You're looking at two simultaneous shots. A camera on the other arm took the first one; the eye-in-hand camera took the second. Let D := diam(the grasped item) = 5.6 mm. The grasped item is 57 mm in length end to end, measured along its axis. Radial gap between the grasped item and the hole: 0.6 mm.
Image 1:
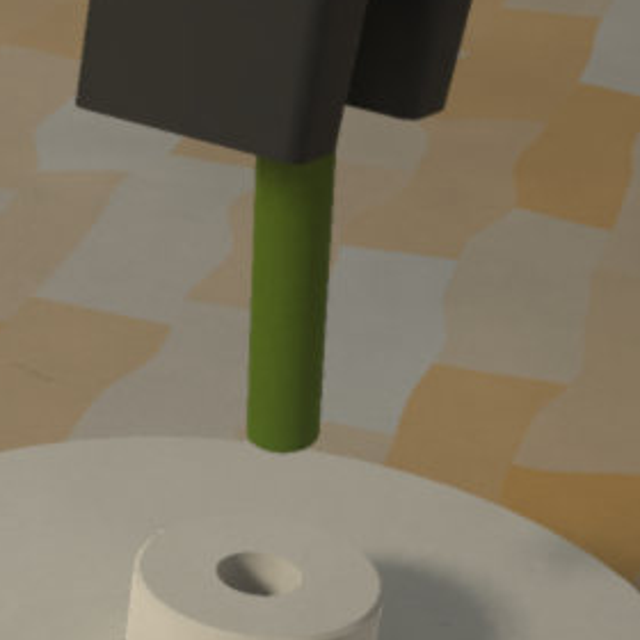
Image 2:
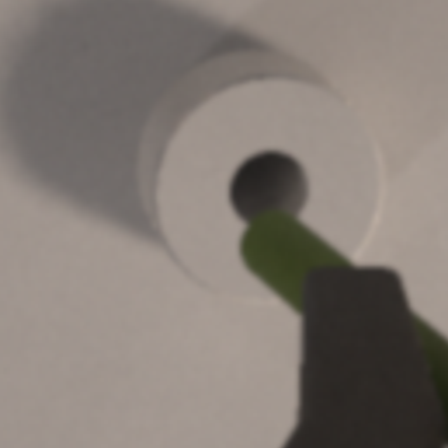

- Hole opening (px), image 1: [258, 573]
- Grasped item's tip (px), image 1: [282, 431]
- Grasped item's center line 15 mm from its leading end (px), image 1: [290, 266]
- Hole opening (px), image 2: [269, 190]
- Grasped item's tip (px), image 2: [272, 243]
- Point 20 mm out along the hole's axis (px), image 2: [321, 270]
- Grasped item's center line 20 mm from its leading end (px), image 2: [377, 332]
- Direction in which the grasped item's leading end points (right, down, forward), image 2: [-0.33, -0.18, 0.93]
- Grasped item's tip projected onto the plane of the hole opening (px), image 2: [244, 198]
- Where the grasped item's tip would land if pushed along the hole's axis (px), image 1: [263, 560]
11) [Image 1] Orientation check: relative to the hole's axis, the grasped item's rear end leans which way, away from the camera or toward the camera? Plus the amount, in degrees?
10° toward
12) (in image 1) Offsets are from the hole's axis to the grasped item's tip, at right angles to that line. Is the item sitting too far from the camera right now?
Yes
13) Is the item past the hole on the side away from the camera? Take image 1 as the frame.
Yes
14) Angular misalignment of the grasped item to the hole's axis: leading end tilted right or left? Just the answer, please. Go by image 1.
Right
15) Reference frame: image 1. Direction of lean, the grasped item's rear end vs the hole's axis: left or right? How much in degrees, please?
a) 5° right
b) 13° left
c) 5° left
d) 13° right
c
